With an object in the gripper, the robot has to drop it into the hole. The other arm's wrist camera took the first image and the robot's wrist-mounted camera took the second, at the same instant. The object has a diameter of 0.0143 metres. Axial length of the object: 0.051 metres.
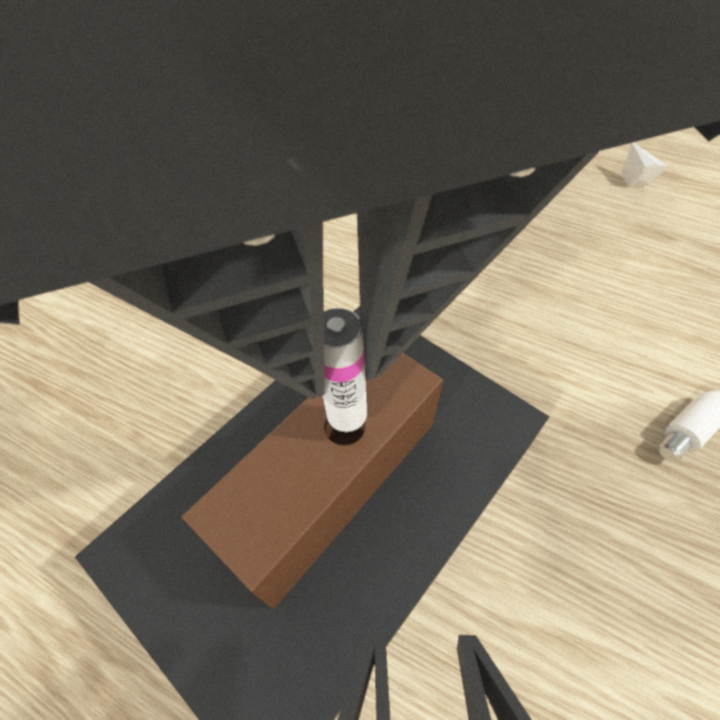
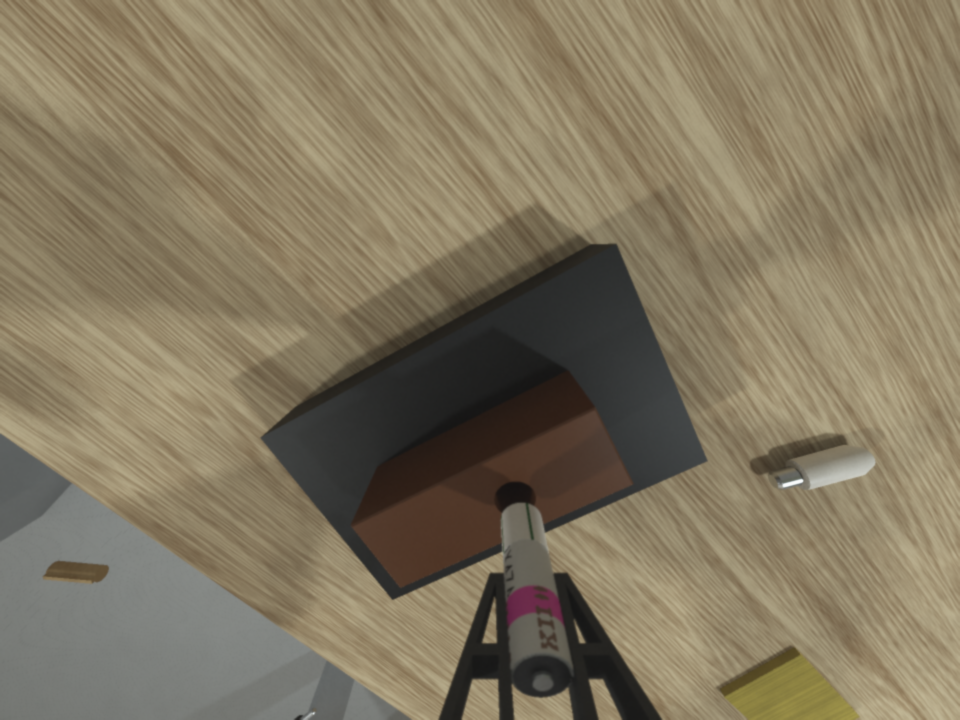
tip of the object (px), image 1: (346, 413)
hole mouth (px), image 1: (344, 426)
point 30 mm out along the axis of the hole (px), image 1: (340, 384)
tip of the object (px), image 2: (521, 519)
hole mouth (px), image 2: (515, 499)
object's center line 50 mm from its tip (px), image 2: (542, 677)
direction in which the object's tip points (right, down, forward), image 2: [0.01, -0.30, 0.96]
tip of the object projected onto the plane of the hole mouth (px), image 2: (518, 500)
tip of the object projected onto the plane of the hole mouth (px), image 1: (348, 426)
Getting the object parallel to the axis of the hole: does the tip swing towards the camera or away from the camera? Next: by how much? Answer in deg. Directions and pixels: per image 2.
0°
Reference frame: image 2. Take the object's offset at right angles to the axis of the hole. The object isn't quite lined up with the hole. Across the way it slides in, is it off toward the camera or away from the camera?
away
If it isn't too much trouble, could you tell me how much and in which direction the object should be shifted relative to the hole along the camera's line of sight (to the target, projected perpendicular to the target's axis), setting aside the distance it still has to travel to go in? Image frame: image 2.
0.6 mm toward the camera
